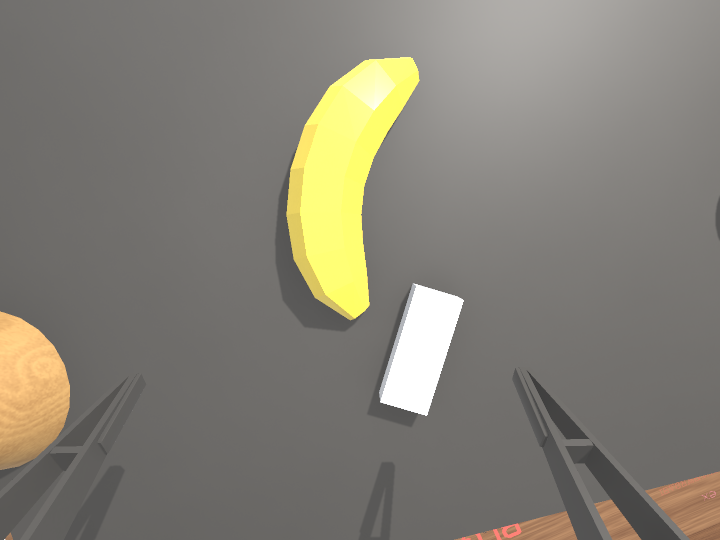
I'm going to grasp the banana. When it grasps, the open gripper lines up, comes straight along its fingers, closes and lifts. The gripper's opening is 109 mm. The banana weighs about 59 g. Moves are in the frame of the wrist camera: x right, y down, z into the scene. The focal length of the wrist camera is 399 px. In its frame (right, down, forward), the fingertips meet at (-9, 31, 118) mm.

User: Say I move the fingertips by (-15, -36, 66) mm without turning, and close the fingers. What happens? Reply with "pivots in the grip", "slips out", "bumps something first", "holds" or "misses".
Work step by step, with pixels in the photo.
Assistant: Open fingertips: (187, 261) and (425, 258)
Their height above the table: 4 mm
Way in: clear.
The fingers overlap it by 23 mm from their tips.
Width at the pads: 27 mm
Once gripped, the pads press on it about 10° from head-on.
Weight: about 59 g
Center of mass: (341, 181)
The pads can hold that.
Answer: holds
